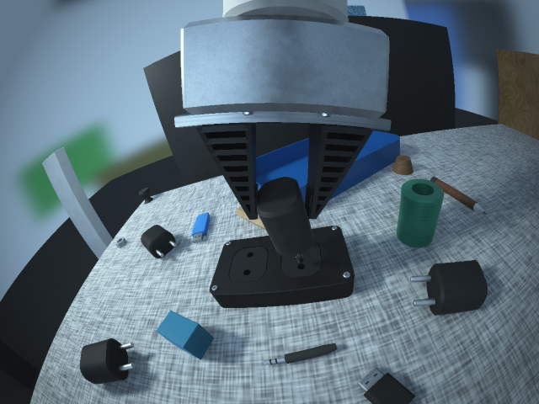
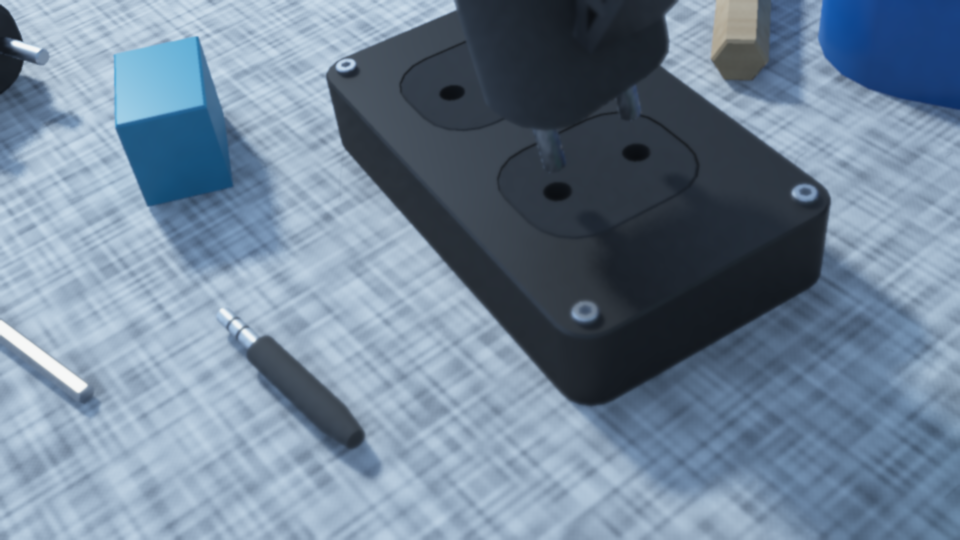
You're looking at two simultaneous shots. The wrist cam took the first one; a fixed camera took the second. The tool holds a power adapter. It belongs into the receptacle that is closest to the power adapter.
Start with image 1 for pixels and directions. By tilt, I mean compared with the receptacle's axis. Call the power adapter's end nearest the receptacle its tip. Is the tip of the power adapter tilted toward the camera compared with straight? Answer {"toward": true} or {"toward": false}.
{"toward": false}
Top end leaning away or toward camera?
toward
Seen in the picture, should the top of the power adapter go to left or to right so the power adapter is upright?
right
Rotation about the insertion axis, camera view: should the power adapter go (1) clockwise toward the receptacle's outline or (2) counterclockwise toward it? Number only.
1
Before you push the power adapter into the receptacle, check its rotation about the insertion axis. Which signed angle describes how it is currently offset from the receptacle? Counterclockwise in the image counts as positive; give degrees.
+4°
